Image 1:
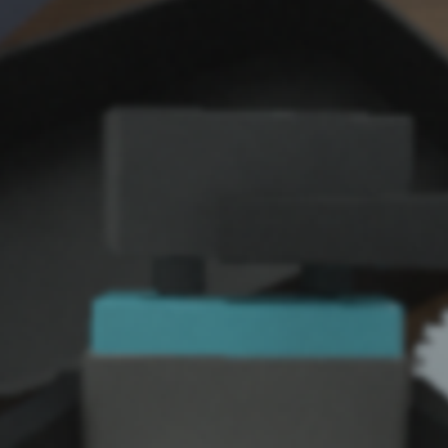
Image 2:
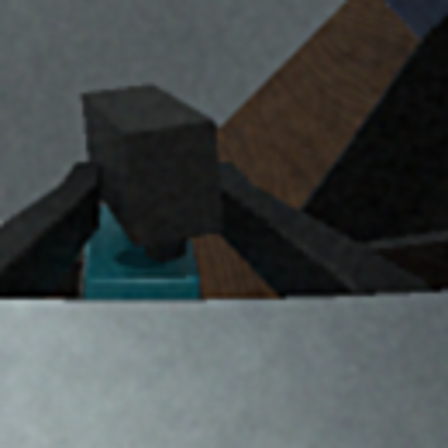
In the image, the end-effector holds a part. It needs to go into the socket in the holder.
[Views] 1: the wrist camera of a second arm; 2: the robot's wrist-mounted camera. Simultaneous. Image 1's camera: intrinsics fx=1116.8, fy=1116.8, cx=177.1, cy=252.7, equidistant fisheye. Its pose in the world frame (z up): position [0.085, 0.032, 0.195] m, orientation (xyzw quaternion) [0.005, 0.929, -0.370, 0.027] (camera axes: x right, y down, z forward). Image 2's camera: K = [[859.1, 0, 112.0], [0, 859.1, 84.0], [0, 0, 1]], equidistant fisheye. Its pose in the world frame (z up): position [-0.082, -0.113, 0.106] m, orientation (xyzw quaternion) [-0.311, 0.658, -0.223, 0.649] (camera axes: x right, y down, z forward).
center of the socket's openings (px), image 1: (245, 299)
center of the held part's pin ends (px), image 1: (253, 292)
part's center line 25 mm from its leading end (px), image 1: (257, 124)
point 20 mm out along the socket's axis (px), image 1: (247, 163)
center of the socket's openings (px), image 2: (140, 238)
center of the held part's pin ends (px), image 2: (152, 236)
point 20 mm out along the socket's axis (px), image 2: (140, 141)
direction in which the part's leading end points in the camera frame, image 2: [0.09, 0.98, 0.16]
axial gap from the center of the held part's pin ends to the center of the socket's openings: 0.0009 m
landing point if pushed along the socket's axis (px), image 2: (152, 240)
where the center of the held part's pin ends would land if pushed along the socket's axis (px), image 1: (253, 298)
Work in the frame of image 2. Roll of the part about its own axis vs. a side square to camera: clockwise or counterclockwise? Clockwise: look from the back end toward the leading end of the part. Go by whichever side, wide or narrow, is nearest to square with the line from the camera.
counterclockwise
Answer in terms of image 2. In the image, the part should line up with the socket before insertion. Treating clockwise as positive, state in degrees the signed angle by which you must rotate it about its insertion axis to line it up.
+12°
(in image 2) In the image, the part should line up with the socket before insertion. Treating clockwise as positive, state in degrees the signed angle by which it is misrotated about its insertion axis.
-12°
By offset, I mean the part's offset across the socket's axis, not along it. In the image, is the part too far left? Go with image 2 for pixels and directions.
No
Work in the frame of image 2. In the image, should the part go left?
Yes
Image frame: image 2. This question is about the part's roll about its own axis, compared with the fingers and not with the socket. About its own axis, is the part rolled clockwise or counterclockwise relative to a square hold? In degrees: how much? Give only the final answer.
counterclockwise, 12 degrees
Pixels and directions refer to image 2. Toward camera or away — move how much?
1.2 mm away from the camera.
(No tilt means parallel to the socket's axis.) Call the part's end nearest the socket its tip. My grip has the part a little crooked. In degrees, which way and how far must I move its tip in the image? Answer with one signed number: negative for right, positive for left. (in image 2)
5°
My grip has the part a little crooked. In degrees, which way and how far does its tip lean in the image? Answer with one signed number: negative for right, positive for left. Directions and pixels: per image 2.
-5°
